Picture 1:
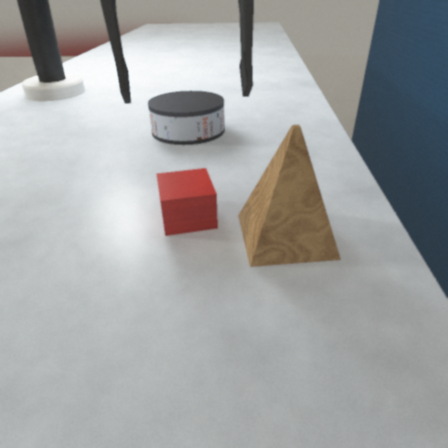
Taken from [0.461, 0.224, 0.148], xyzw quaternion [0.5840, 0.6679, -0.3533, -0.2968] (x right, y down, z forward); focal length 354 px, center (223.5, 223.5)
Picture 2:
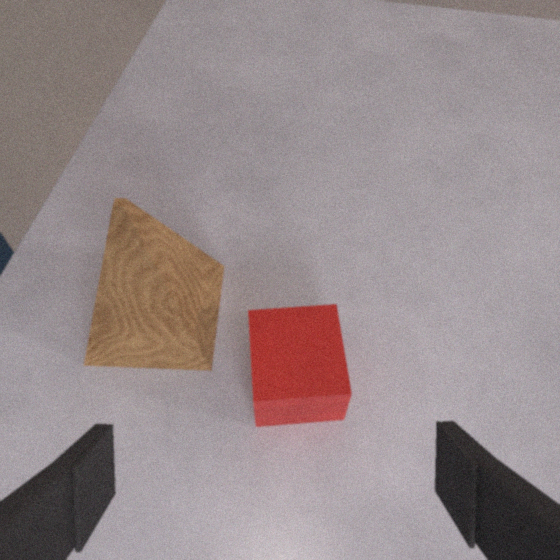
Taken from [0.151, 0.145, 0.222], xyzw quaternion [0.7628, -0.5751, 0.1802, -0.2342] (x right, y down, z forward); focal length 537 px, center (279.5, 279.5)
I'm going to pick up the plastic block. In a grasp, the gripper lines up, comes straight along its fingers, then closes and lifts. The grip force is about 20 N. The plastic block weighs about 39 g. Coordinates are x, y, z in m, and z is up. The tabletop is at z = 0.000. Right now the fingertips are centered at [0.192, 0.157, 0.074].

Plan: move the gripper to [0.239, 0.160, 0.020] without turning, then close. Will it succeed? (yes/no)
yes

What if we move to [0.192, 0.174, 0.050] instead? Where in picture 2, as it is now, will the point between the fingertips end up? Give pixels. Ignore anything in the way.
[223, 464]

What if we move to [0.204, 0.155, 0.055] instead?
[293, 438]

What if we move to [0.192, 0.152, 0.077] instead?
[293, 459]

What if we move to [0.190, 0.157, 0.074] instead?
[272, 463]
